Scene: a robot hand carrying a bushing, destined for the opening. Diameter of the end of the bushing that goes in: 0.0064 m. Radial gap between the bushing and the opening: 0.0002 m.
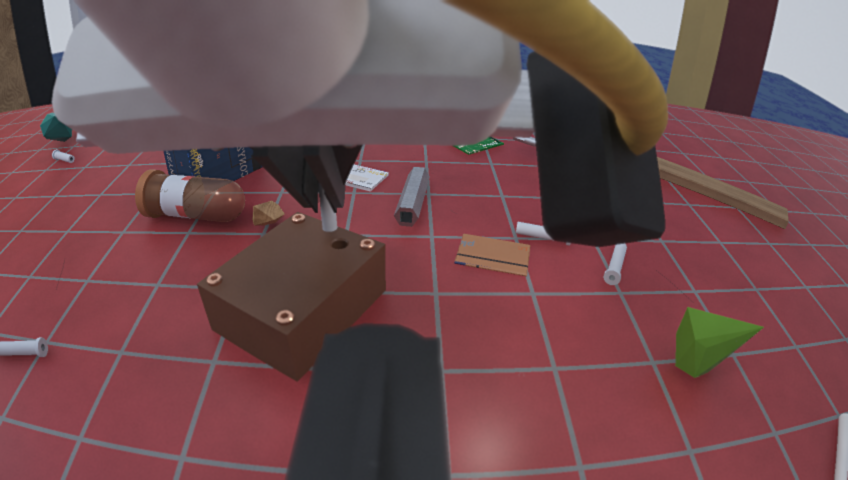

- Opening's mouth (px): (339, 243)
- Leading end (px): (329, 227)
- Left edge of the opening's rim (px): (331, 244)
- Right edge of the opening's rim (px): (347, 242)
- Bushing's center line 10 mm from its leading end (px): (327, 207)
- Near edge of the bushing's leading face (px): (330, 231)
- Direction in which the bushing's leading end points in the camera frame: [0.00, 0.85, 0.52]
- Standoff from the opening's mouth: 0.0033 m
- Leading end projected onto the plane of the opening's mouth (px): (330, 234)
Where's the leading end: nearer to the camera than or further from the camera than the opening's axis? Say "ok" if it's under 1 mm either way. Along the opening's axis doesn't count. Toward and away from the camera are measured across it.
Further
